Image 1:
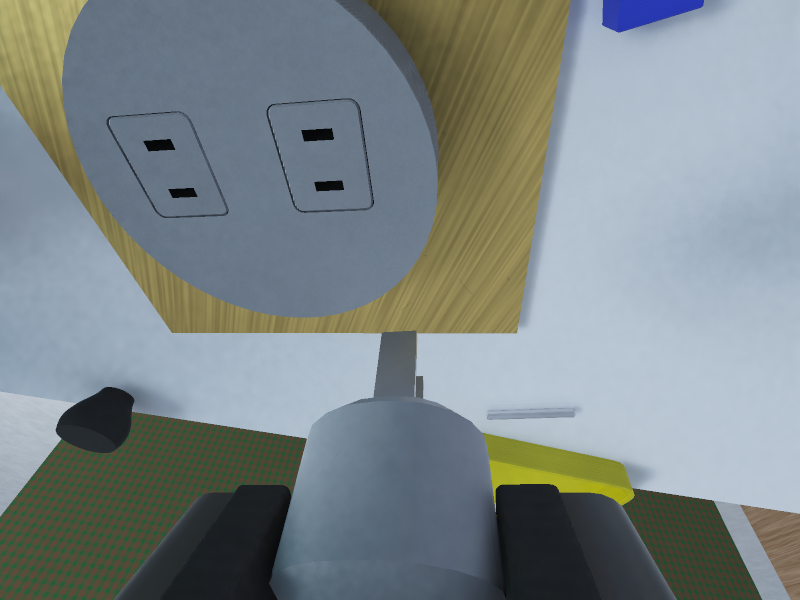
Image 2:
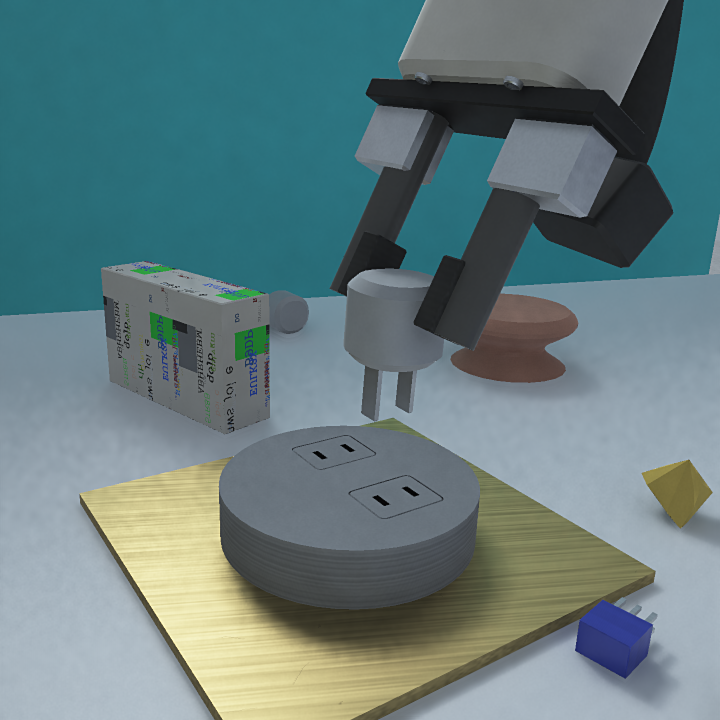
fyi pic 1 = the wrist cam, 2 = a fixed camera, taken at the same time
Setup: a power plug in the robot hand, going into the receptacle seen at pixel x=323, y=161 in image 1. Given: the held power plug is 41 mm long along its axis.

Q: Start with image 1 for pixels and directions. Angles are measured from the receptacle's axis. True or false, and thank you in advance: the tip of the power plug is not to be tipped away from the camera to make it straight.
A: True
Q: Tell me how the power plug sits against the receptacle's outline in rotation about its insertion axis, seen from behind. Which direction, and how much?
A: Counterclockwise, 3 degrees
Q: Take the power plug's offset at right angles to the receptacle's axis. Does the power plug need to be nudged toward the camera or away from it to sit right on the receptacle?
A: Toward it
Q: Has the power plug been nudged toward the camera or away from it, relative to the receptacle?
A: Away from it
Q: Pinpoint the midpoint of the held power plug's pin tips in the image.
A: (404, 356)
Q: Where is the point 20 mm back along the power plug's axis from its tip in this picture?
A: (397, 455)
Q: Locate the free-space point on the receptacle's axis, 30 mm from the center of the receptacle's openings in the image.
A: (286, 225)
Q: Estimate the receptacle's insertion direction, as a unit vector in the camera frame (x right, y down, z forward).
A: [0.09, -0.66, 0.74]
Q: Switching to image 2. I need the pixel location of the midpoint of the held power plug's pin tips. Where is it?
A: (386, 413)
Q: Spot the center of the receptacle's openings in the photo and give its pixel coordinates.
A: (395, 495)
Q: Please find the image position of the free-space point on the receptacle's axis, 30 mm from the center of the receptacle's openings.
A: (400, 416)
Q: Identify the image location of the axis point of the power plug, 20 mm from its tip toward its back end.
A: (393, 348)
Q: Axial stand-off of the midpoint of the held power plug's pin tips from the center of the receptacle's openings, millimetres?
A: 43.3 mm
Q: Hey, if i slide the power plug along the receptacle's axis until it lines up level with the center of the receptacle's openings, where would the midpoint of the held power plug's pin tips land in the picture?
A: (380, 542)
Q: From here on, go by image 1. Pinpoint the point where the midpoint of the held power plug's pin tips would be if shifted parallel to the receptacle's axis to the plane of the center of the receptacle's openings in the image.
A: (416, 234)
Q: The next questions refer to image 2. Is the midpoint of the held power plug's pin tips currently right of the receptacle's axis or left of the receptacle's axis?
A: left
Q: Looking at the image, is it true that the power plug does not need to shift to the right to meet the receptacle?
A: No
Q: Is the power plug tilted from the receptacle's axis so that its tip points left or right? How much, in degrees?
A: 2° left
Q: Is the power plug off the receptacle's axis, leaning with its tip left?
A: yes
